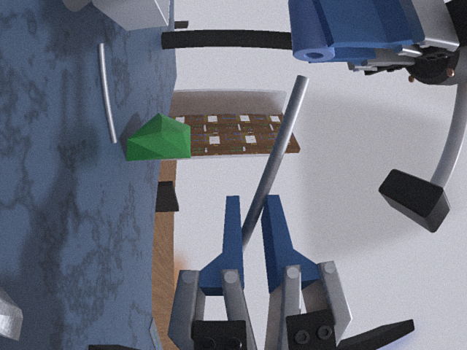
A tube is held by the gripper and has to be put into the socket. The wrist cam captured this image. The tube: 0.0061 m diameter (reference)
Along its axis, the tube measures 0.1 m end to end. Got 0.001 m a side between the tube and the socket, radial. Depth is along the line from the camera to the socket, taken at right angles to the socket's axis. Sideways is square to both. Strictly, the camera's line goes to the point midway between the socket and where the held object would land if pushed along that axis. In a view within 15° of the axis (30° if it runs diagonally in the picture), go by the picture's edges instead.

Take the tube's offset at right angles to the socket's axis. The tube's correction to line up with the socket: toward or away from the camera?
Toward
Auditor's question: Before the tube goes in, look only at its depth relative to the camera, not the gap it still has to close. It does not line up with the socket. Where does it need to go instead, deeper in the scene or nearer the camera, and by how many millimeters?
Nearer the camera, 4 mm
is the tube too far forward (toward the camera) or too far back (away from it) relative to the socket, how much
too far back, 4 mm
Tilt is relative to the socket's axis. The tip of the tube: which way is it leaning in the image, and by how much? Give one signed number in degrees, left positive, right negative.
-18.9°
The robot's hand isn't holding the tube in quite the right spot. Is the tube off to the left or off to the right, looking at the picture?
It's off to the left.
